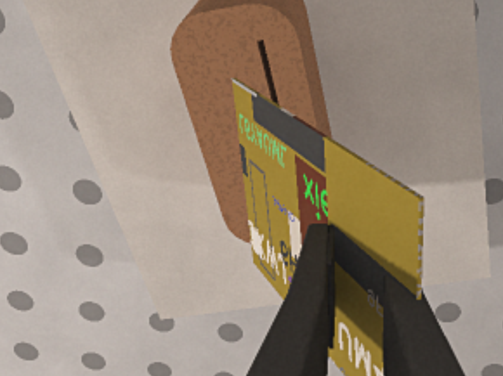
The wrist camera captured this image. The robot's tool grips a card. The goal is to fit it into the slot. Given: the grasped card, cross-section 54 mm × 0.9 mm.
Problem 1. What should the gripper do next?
Swing the card's back end 25.0 degrees to the left and 14.7 degrees further from the camera, pivoting on its tip. Roll it 9.2 degrees anticlockwise, as seen from its back end. Shift the card 6.8 mm to the right and 3.5 mm nearer to the camera. Then push it straight in.
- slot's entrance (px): [281, 128]
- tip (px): [244, 176]
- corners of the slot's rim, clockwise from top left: [257, 42], [263, 41], [302, 203], [297, 204]
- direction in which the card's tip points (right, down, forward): [-0.45, -0.41, 0.79]
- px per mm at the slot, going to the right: 3.3
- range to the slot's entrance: 20.4 cm
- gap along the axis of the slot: 28.9 mm
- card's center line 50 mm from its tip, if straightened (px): [211, 289]
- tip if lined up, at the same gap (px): [271, 172]
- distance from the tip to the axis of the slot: 7.7 mm
